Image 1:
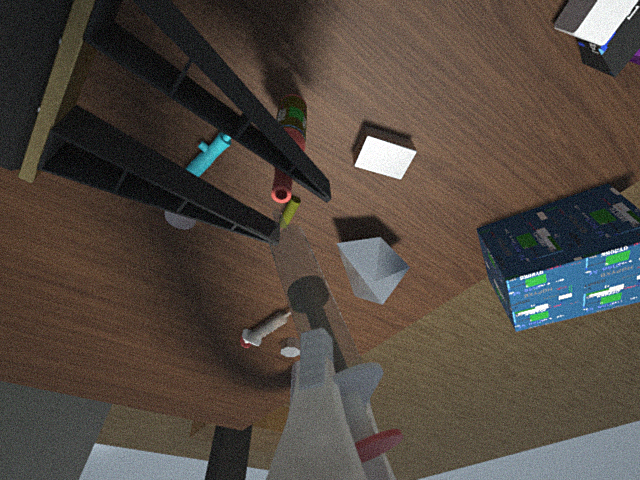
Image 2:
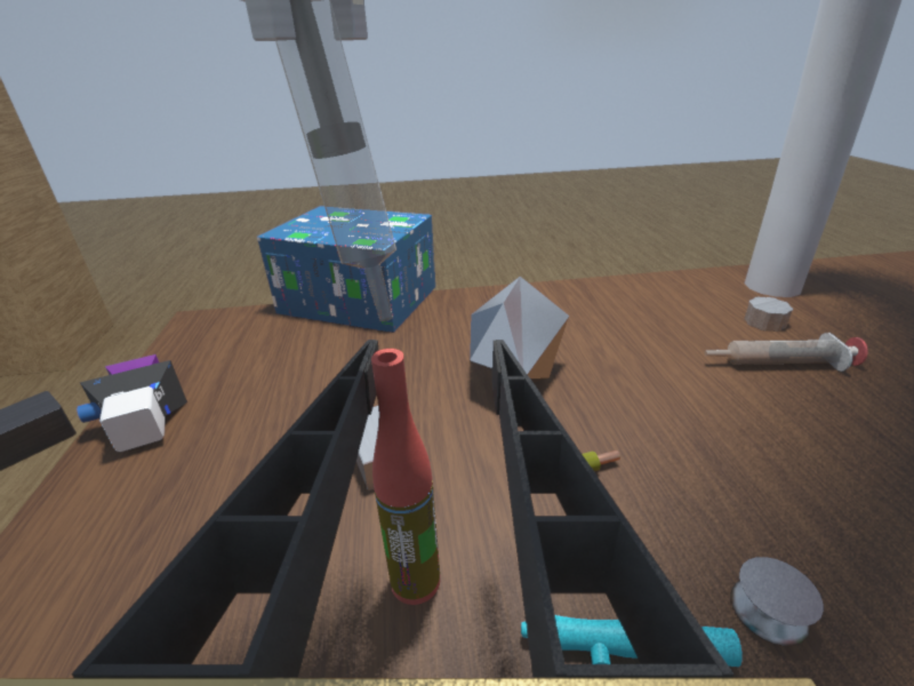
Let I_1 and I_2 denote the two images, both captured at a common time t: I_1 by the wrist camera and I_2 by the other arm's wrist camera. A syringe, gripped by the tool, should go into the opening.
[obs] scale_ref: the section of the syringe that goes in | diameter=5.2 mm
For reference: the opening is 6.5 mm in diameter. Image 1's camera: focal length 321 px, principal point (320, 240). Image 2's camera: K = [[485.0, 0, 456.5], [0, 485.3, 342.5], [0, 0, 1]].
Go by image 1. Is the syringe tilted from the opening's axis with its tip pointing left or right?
left
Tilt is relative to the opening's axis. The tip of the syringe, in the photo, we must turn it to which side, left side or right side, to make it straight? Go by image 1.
right
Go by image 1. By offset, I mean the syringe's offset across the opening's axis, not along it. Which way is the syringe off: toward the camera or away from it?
Away from the camera, 1 mm.
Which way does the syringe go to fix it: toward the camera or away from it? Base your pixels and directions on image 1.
Toward the camera, 1 mm.
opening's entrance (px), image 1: (281, 194)
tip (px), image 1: (276, 212)
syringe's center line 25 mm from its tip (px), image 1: (289, 246)
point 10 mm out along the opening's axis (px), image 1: (279, 206)
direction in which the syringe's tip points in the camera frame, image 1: [-0.32, -0.66, 0.68]
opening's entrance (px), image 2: (387, 357)
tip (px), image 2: (386, 319)
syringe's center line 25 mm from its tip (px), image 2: (364, 239)
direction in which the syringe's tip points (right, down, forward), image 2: [0.23, 0.93, 0.28]
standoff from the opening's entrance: 14 mm
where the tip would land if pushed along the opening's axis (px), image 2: (391, 357)
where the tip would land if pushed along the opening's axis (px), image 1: (278, 195)
